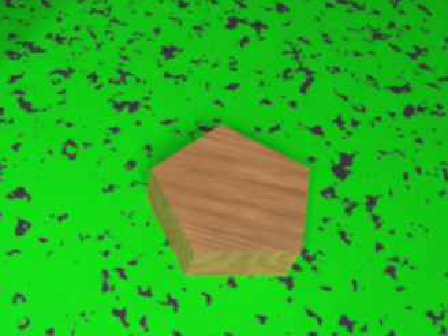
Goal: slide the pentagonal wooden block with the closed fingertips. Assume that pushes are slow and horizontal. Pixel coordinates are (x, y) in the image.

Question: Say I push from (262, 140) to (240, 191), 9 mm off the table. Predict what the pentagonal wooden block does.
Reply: It slides along with almost no turn.
